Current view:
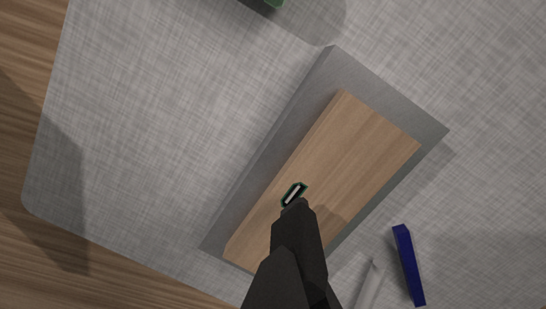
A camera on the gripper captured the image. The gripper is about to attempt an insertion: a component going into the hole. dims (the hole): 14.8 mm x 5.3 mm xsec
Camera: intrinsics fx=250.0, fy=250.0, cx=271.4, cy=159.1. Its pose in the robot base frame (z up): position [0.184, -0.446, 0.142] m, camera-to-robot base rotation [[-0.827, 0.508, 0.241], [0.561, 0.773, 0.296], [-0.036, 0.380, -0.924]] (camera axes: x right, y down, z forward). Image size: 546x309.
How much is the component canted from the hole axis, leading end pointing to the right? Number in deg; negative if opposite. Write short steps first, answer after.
Leading end at (292, 207)
20 mm back along its center line: (294, 239)
If it were straight, that would be at (294, 238)
The difference has a component of 0.1 px to the left
At about 2.81 px/mm, that's 0.1 / 2.81 = 0.0 mm
Its tail end leans asin(0.0 / 20) = 0° that way
=> 0

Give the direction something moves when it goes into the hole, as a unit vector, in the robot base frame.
[0.00, 0.00, -1.00]

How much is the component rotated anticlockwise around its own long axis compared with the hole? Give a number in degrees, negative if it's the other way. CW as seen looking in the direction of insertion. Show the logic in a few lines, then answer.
Across its leading end, its midline runs from (280, 216) to (304, 197)
Matched to the hole, that would run from (283, 218) to (301, 195)
So it's rolled about 11° clockwise
=> -11

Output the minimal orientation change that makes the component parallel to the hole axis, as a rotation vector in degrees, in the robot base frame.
[1, 0, 0]

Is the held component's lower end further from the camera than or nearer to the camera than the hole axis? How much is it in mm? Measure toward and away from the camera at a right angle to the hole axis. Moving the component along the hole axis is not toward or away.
1.5 mm nearer

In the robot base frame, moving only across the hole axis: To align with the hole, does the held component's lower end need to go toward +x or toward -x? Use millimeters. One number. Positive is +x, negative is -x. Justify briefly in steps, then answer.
Move to the right ≈ 0.5 mm, along [-0.88, 0.48, 0.00]
Move further from the camera ≈ 1.5 mm, along [0.48, 0.88, 0.00]
x: 0.5 × -0.88 + 1.5 × 0.48 = 0.3 mm
=> +0.3

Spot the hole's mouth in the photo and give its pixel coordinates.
(292, 195)

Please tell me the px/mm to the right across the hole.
2.1

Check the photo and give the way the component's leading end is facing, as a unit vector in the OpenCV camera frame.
[0.04, -0.39, 0.92]

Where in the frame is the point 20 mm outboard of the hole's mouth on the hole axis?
(294, 220)

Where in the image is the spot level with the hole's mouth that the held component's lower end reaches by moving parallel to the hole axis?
(291, 192)

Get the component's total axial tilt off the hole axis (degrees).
1
